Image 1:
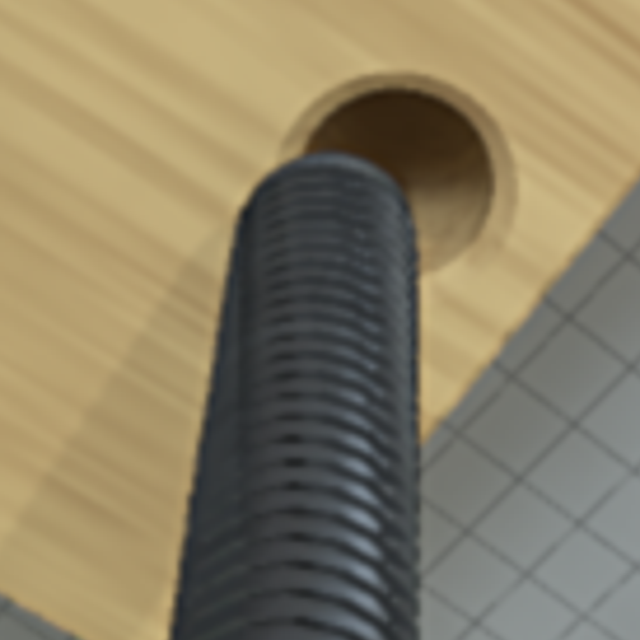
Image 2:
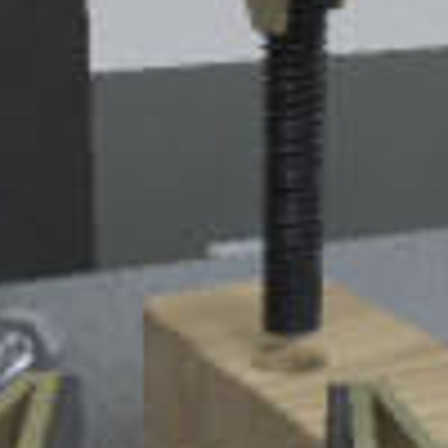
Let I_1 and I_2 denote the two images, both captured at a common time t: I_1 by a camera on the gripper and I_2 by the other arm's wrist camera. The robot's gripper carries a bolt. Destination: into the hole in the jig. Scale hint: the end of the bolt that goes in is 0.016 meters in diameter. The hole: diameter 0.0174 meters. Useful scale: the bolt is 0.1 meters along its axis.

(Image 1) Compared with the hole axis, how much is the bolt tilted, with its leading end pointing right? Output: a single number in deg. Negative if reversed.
-2.5

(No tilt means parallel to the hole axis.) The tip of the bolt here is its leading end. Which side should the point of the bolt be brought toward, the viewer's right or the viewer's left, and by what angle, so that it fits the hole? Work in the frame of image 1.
The viewer's right, 2.5°

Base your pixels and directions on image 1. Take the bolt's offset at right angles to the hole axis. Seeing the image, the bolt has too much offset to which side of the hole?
The left

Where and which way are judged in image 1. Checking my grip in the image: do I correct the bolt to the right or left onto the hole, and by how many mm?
Right, 5.2 mm

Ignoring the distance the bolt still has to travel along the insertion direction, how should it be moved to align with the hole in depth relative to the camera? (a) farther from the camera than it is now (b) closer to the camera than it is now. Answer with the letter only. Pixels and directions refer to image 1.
b

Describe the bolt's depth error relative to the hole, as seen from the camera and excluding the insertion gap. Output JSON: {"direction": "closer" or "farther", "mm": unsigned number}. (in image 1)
{"direction": "farther", "mm": 1.9}
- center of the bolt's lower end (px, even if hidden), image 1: x=326, y=238
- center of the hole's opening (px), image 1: x=393, y=195
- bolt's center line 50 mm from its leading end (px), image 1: x=300, y=557
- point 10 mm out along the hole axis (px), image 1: x=387, y=243
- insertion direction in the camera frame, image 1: [0.11, -0.63, 0.77]
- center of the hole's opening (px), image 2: x=285, y=358
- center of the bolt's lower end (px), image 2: x=291, y=326
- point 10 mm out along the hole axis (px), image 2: x=286, y=321
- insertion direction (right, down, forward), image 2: [0.00, 0.91, 0.41]
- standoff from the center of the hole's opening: 6.6 mm
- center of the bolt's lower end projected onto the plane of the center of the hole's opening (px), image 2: x=290, y=350
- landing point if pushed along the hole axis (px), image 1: x=331, y=207

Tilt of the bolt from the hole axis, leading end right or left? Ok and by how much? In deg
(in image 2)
right, 1.1 deg
